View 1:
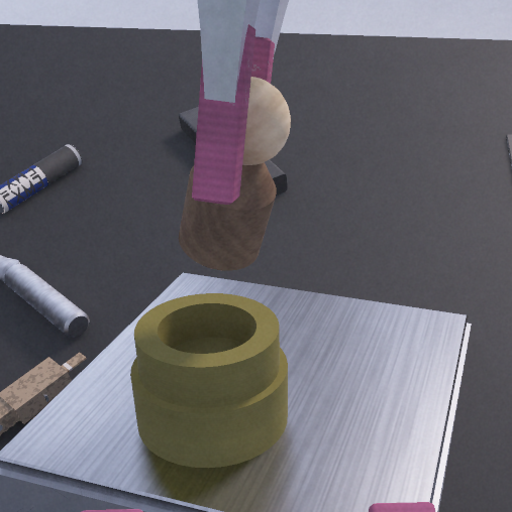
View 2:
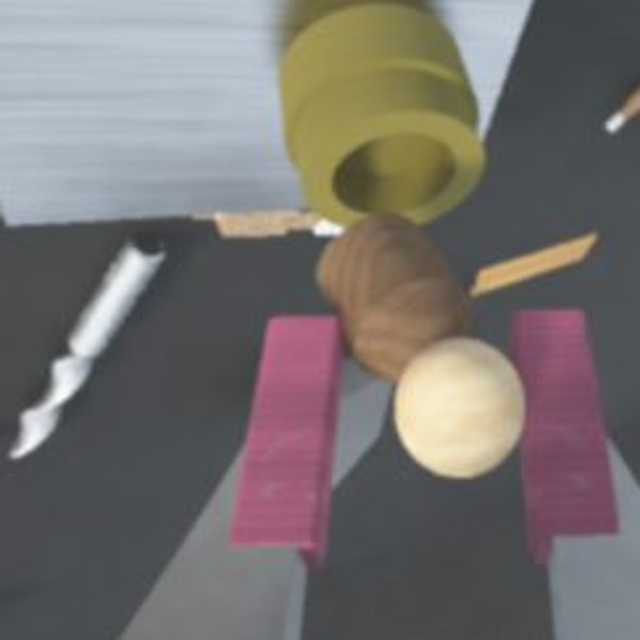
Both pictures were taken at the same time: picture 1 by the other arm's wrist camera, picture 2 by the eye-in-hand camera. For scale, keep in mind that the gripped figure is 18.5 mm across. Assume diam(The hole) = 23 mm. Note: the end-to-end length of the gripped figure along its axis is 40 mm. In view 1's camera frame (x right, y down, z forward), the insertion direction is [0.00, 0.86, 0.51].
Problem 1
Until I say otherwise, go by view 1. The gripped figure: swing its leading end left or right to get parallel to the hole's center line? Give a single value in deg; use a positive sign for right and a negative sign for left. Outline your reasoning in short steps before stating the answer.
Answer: Leading end at (218,244)
30 mm back along its center line: (246,129)
If it were straight, that would be at (211,109)
The difference has a component of 32.3 px right
At about 4.99 px/mm, that's 32.3 / 4.99 = 6.5 mm
Its tail end leans asin(6.5 / 30) = 13° that way, so its leading end points left
Answer: 13
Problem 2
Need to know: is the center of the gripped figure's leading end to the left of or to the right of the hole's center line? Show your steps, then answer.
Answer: Leading end at (218,244), hole at (207,326)
Gap along the axis ≈ 18.0 mm
Pushed straight in, it lands at (222,312)
Its miss has a component of 16.0 px right
Scale that way ≈ 4.25 px/mm
Offset = 16.0 / 4.25 = 3.8 mm
Answer: Right
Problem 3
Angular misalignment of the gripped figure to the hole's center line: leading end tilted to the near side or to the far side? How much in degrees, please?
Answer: 17 degrees to the far side
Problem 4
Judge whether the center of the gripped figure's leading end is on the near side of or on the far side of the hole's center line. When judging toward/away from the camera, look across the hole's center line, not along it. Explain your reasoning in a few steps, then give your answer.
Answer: View 1: leading end at (218,244), hole at (207,326)
View 2: leading end at (372,259), hole at (395,176)
Let g be the gap along the axis, d the offset away from view 1's camera, and s the offset to the right in view 1
s ≈ 3.8 mm
In view 1 it looks 18.6 mm out along the axis: 0.86 g + 0.51 d - 0.01 s = 18.6
In view 2 it looks -6.6 mm across the axis (right is positive): -0.99 d - 0.12 s = -6.6
Solving: g = 18.0 mm, d = 6.2 mm
Answer: Far side
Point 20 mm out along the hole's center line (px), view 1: (202,248)
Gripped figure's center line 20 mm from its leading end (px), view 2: (422,343)
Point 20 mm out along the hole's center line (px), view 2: (417,269)
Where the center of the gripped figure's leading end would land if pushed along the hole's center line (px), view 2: (356,175)
